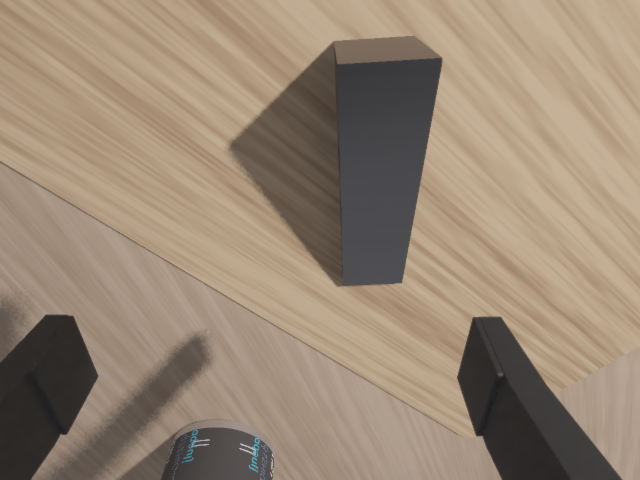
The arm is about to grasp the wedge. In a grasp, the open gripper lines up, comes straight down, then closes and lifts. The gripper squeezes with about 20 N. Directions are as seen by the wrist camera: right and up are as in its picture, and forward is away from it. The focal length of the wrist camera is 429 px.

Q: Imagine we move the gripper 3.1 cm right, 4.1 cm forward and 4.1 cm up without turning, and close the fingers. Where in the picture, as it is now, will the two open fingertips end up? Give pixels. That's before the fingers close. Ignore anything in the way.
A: (252, 185) and (516, 186)

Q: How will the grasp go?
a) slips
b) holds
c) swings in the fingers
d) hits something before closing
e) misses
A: e
